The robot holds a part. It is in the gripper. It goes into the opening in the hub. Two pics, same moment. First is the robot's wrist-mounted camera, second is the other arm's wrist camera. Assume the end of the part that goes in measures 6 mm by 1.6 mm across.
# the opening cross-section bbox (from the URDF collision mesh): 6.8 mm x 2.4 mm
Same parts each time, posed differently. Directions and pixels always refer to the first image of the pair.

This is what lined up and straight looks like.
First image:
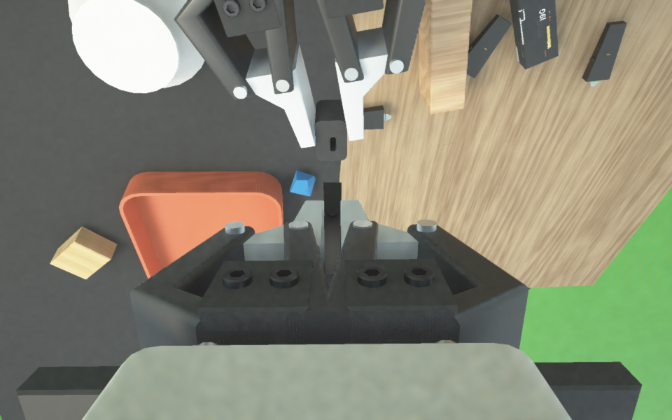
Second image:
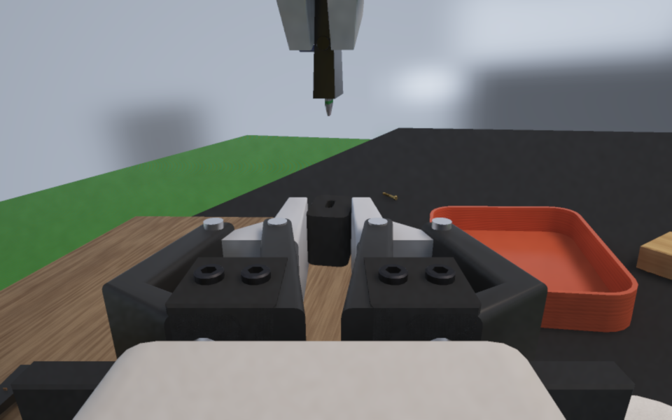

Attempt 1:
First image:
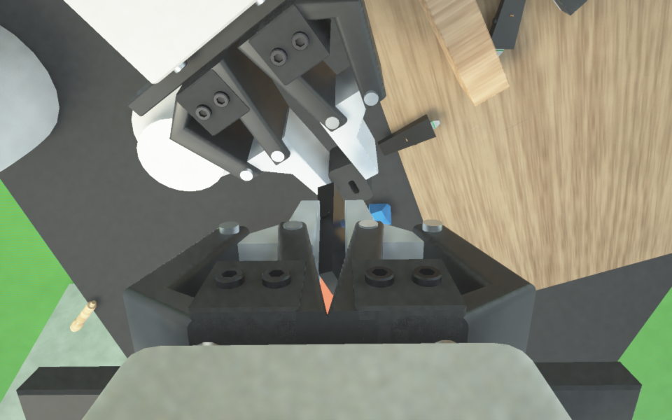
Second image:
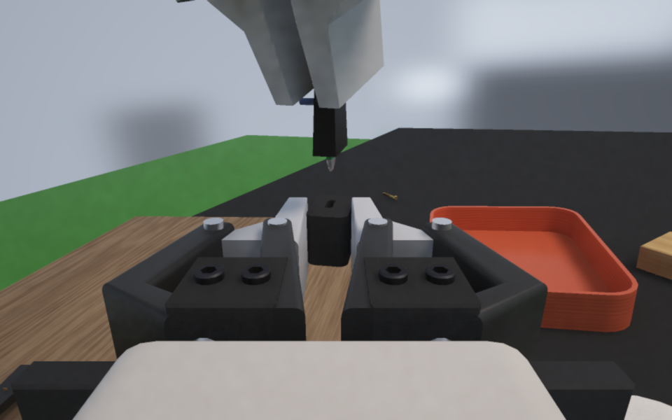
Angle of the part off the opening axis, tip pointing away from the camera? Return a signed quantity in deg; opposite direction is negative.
-0.1
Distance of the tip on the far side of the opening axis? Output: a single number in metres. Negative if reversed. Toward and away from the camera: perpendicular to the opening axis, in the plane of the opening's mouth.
-0.0096
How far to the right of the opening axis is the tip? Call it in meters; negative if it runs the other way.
-0.0073
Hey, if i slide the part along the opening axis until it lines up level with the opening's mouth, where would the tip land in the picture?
(335, 167)
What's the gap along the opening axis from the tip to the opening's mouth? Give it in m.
0.0141 m

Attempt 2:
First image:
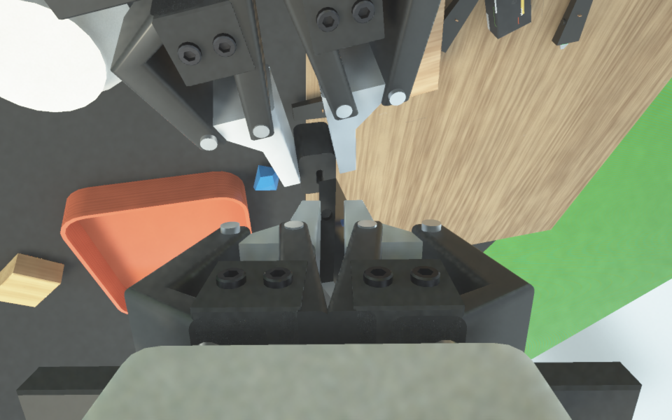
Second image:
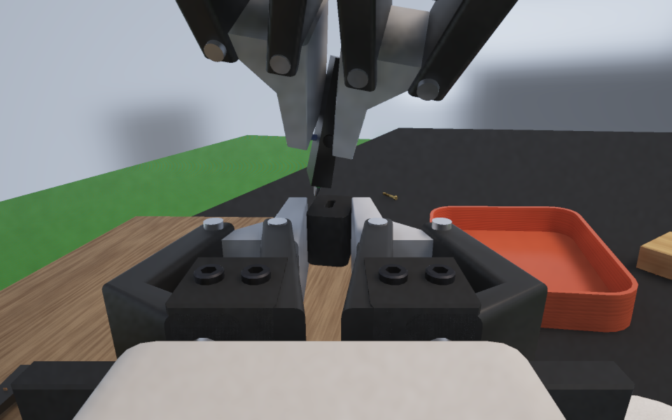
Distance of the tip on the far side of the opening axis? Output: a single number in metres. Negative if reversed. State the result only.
0.0016
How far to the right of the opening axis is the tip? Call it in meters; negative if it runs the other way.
0.0046
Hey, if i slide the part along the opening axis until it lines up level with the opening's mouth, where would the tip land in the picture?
(333, 177)
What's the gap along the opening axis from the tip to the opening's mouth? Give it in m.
0.0023 m

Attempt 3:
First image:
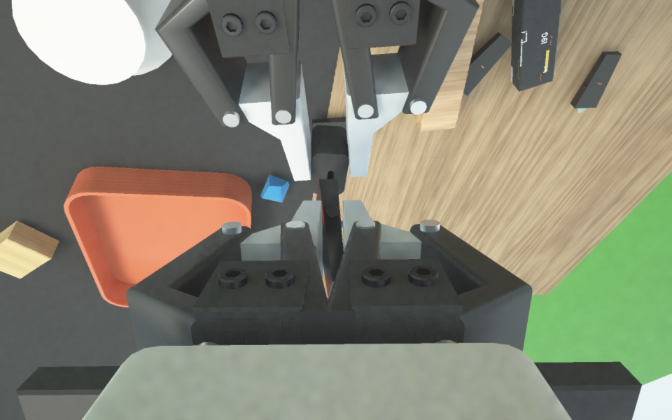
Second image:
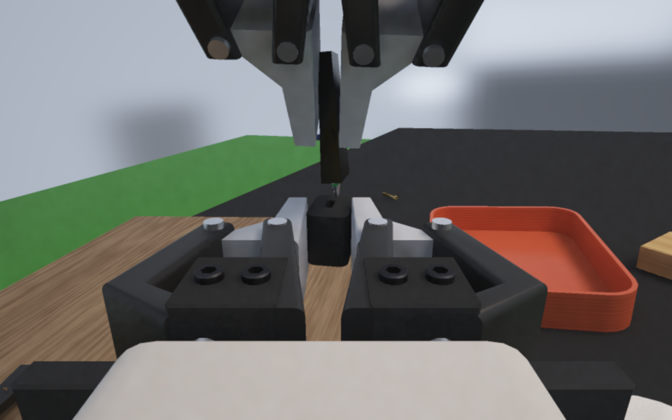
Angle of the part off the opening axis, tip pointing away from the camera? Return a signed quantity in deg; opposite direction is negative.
-5.3
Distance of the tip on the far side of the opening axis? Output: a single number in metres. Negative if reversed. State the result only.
-0.0009
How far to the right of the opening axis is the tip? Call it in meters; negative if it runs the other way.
-0.0023
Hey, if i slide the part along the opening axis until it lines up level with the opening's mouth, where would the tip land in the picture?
(324, 176)
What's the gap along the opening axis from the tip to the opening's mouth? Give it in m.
0.0030 m
